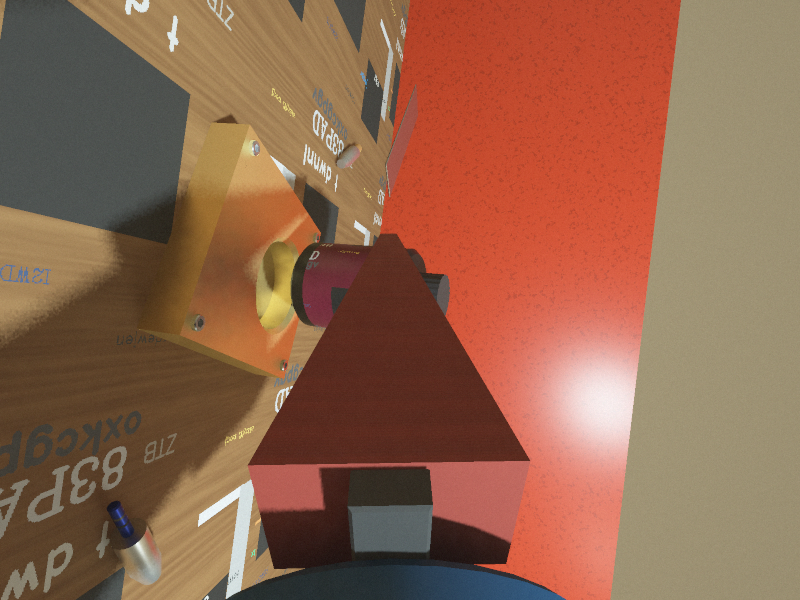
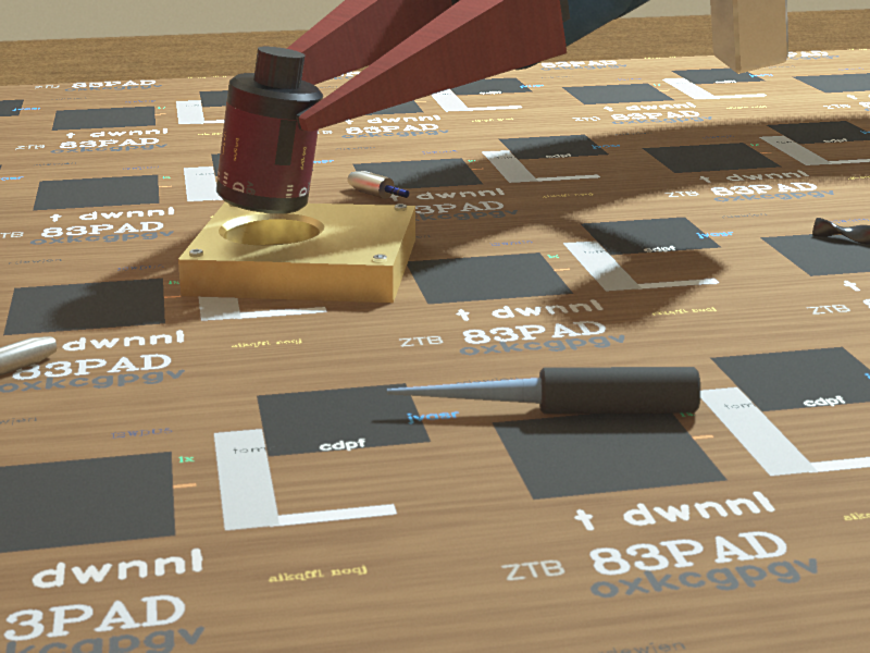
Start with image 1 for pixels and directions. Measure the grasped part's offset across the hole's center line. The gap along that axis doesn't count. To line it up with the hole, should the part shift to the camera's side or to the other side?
the camera's side
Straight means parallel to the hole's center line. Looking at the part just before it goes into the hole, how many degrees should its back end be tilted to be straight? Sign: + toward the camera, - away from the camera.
-10°
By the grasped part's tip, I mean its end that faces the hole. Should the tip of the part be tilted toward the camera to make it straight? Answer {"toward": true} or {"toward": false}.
{"toward": true}
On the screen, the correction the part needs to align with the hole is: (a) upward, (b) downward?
(b) downward
